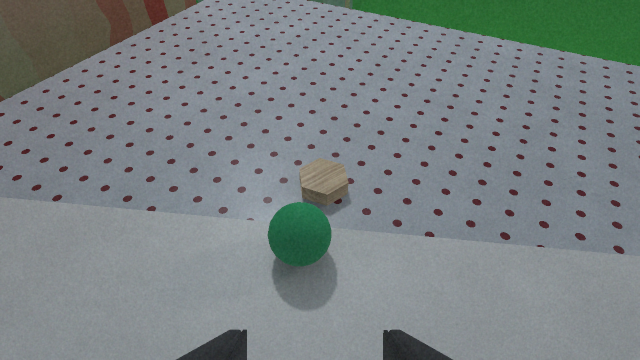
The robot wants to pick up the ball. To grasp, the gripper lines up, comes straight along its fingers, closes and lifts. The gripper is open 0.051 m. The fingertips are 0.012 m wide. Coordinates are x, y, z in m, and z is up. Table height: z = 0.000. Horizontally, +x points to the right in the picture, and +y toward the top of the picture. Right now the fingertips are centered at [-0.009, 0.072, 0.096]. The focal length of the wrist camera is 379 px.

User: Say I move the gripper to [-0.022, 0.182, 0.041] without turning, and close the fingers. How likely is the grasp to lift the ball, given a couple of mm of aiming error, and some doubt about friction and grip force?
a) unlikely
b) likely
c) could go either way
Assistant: a
